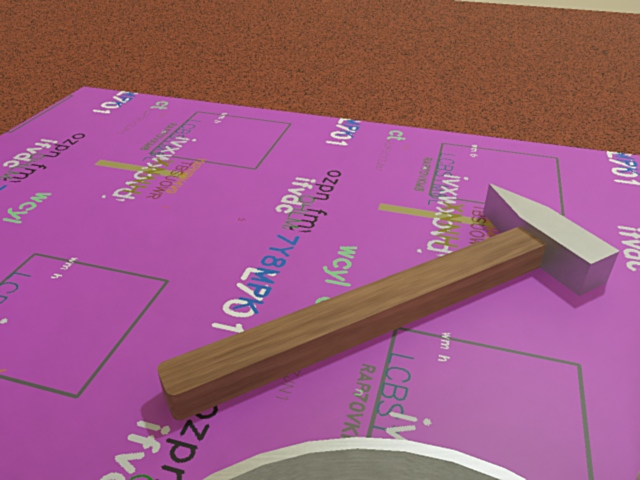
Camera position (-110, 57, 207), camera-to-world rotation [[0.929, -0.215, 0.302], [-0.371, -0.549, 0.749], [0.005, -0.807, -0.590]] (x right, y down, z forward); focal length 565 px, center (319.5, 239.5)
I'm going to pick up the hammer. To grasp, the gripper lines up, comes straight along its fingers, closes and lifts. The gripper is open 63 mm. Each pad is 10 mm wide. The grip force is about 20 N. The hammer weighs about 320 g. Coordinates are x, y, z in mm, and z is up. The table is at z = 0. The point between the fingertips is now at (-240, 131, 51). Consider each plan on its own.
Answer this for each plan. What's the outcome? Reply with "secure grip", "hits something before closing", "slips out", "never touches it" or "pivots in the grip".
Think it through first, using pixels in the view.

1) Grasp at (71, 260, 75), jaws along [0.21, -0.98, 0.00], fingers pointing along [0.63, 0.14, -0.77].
Open fingertips: (457, 129) and (554, 178)
Their height above the table: 75 mm
Way in: clear.
Between the pads: nothing. They close 64 mm short of it.
Answer: never touches it

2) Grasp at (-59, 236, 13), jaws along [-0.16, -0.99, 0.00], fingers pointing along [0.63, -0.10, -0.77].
Open fingertips: (267, 296) and (289, 394)
Their height above the table: 13 mm
Way in: clear.
The fingers overlap it by 10 mm from their tips.
Width at the pads: 24 mm
Once gripped, the pads press on it about 20° from head-on.
Weight: about 320 g
Center of mass: (527, 248)
That's more twist than the pads can resist.
Answer: pivots in the grip

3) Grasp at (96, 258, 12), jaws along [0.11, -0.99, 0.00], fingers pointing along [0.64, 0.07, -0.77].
Open fingertips: (483, 217) and (562, 275)
Their height above the table: 12 mm
Way in: clear.
The fingers overlap it by 11 mm from their tips.
Width at the pads: 20 mm
Once gripped, the pads press on it head-on.
Weight: about 320 g
Center of mass: (527, 248)
The pads can hold that.
Answer: secure grip

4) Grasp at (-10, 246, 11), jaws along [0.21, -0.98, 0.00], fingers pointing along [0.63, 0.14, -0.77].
Open fingertips: (328, 271) and (404, 341)
Their height above the table: 11 mm
Way in: clear.
The fingers overlap it by 12 mm from their tips.
Width at the pads: 21 mm
Once gripped, the pads press on it about 5° from head-on.
Weight: about 320 g
Center of mass: (527, 248)
That's more twist than the pads can resist.
Answer: pivots in the grip

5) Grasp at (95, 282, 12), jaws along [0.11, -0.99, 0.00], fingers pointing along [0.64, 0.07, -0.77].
Open fingertips: (460, 199) and (531, 251)
Their height above the table: 12 mm
Way in: a finger hits the hammer at (524, 253).
Answer: hits something before closing

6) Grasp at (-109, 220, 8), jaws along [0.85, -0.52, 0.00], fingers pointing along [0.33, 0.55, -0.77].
Open fingertips: (106, 397) and (248, 418)
Their height above the table: 8 mm
Way in: a finger hits the pan at (236, 466).
Answer: hits something before closing

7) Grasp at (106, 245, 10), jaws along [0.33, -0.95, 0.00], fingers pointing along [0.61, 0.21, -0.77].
Open fingertips: (501, 231) and (601, 283)
Their height above the table: 10 mm
Way in: clear.
The fingers overlap it by 14 mm from their tips.
Width at the pads: 51 mm
Once gripped, the pads press on it about 15° from head-on.
Weight: about 320 g
Center of mass: (527, 248)
The pads can hold that.
Answer: secure grip

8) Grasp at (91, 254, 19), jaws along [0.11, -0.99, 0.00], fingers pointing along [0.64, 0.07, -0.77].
Open fingertips: (482, 212) and (563, 270)
Their height above the table: 19 mm
Way in: clear.
The fingers overlap it by 1 mm from their tips.
They meet a corner or a slope.
That's too steep for friction to hold.
Answer: slips out
